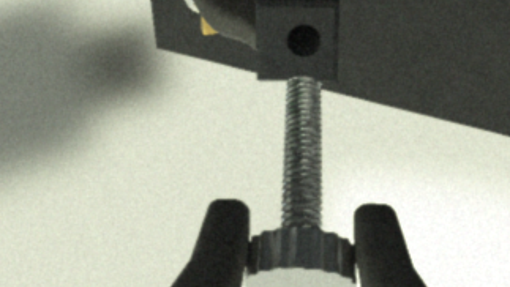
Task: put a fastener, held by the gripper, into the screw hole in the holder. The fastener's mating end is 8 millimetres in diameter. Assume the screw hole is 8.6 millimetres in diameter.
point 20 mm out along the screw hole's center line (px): [303, 85]
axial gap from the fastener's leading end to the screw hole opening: 12.2 mm
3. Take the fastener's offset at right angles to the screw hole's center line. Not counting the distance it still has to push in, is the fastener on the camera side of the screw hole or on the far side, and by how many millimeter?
On the far side, 4.5 mm.
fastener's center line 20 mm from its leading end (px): [302, 176]
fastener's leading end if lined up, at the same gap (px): [303, 66]
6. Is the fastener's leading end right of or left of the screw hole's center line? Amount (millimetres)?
0.1 mm left
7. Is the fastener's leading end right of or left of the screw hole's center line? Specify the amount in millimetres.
0.1 mm left
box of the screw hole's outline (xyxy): [286, 24, 321, 56]
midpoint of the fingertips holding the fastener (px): [301, 224]
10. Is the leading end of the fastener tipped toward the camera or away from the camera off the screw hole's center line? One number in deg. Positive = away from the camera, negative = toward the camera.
-27
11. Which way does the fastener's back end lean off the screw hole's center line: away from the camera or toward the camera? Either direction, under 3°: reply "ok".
away
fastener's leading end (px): [303, 84]
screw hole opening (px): [303, 40]
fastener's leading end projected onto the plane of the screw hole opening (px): [303, 57]
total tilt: 28°
